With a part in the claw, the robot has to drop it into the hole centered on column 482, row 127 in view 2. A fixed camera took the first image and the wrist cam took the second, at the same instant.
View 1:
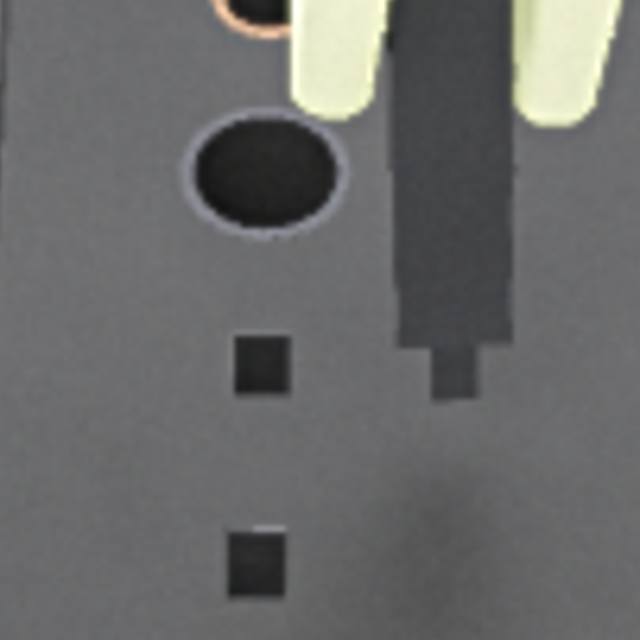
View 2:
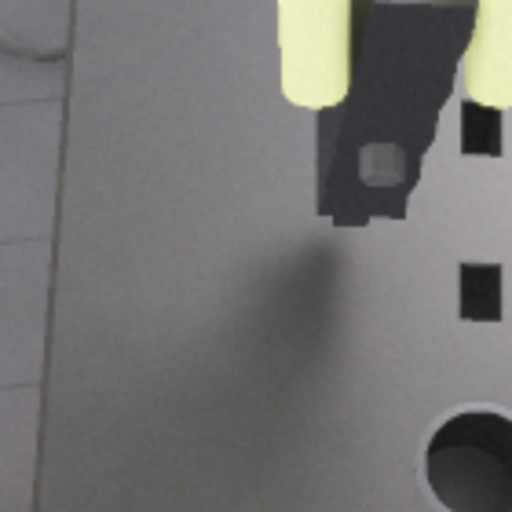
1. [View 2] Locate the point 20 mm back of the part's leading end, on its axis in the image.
(373, 122)

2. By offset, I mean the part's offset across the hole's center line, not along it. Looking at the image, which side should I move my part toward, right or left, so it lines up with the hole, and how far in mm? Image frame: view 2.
Right, 11 mm

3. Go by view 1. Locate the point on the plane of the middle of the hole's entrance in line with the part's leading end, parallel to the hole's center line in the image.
(451, 431)

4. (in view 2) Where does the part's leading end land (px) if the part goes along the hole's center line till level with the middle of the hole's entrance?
(344, 228)

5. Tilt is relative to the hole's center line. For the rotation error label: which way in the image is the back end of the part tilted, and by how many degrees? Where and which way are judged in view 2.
Right, 2°

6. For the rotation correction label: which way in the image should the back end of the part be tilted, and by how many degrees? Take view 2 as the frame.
Left, 2°

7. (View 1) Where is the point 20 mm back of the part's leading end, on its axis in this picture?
(451, 196)

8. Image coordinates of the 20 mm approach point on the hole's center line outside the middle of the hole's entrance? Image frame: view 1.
(253, 395)

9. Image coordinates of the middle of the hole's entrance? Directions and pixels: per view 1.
(256, 562)

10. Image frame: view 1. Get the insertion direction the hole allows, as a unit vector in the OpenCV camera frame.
[0.03, 0.58, 0.81]

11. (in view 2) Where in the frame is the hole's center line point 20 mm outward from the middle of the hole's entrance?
(511, 43)

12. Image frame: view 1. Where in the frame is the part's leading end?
(454, 373)

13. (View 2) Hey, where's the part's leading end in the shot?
(349, 203)

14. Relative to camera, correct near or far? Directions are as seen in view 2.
Far

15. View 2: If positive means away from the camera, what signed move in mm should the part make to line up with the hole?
+15 mm
